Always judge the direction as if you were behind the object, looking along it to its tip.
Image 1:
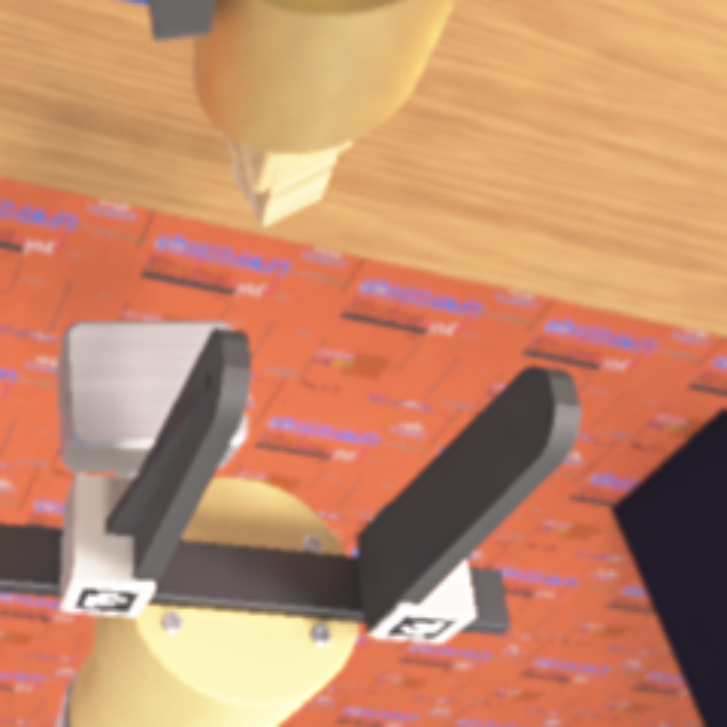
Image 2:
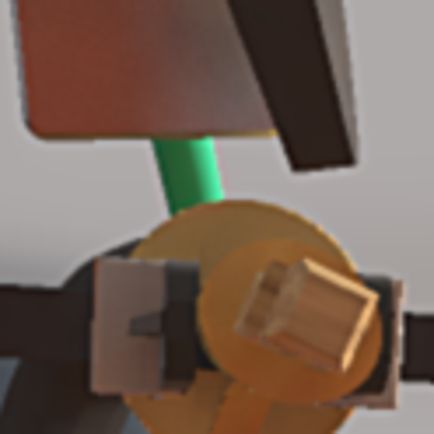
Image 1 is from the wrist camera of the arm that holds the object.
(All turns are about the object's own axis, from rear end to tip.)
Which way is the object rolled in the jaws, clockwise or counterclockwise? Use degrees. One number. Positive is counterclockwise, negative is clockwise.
21

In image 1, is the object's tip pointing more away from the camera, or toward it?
away
